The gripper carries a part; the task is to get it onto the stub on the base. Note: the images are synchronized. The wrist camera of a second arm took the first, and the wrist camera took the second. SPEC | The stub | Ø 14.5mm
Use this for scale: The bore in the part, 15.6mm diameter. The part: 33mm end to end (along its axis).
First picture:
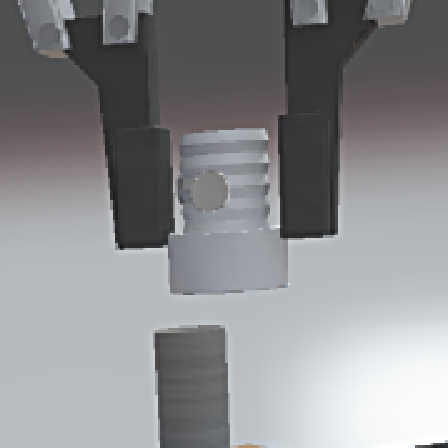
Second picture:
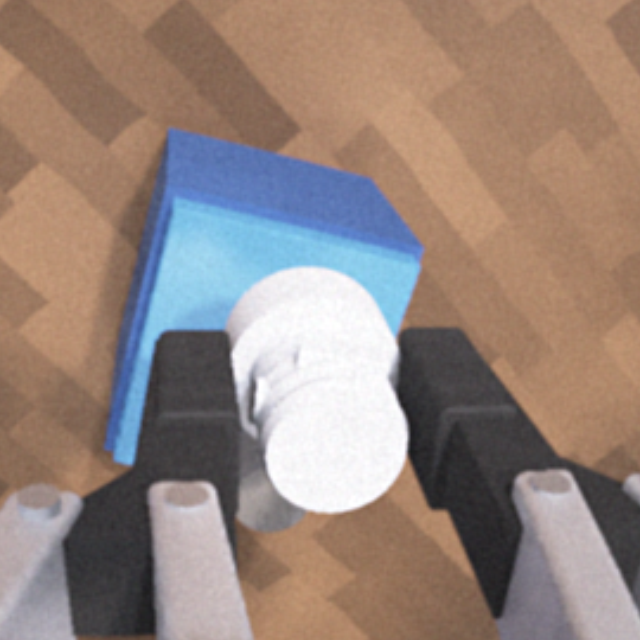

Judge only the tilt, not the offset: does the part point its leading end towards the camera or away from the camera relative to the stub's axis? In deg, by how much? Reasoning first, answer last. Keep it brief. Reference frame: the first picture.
If it were straight, the part would be seen about 87° from end-on
It's seen about 87° from end-on
Its back end leans 87 - 87 = 0°
=> 0°

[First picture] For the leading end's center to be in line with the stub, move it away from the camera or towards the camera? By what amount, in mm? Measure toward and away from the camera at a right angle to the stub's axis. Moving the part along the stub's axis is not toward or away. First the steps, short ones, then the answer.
The first picture: leading end at (229, 289), stub at (189, 329)
The second picture: leading end at (304, 343), stub at (271, 500)
Let g be the gap along the axis, d the offset away from the first picture's camera, and s the offset to the right in the first picture
s ≈ 8.6 mm
In the first picture it looks 8.2 mm out along the axis: 1.0 g + 0.09 d = 8.2
In the second picture it looks -23.9 mm out along the axis: 0.58 g - 0.81 d + 0.01 s = -23.9
Solving: g = 5.2 mm, d = 33.3 mm
=> towards, 33.3 mm

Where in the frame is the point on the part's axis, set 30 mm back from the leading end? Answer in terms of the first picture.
(223, 148)

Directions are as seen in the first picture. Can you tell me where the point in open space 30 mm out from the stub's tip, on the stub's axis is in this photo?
(182, 174)

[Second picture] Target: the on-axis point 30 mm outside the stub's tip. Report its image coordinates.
(289, 609)

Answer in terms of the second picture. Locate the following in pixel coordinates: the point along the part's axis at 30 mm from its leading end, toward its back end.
(333, 440)

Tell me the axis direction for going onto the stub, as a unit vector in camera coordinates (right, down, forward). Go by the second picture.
[-0.05, -0.46, 0.89]

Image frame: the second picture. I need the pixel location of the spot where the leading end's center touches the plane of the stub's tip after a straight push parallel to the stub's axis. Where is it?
(299, 329)

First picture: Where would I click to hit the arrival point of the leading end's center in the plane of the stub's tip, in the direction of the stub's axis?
(230, 314)

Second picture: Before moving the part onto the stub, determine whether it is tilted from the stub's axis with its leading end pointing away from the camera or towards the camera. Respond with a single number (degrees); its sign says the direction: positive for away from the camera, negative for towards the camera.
0
